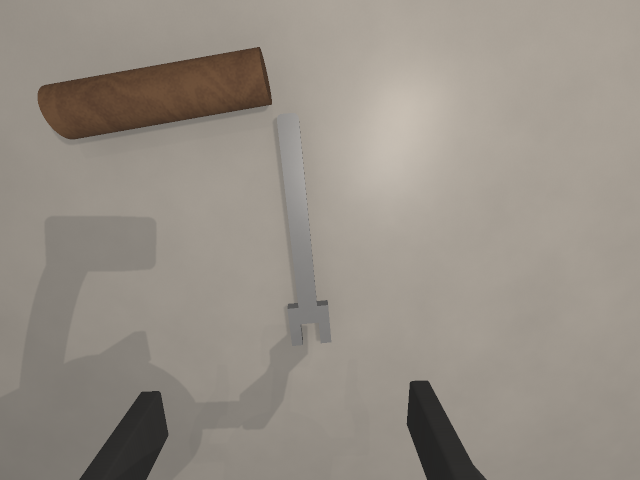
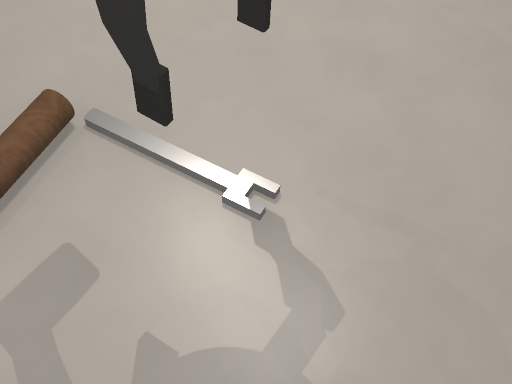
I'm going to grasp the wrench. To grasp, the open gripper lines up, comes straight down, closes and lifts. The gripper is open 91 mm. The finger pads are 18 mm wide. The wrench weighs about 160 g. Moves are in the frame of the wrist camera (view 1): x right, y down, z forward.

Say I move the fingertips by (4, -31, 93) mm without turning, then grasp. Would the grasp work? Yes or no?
No
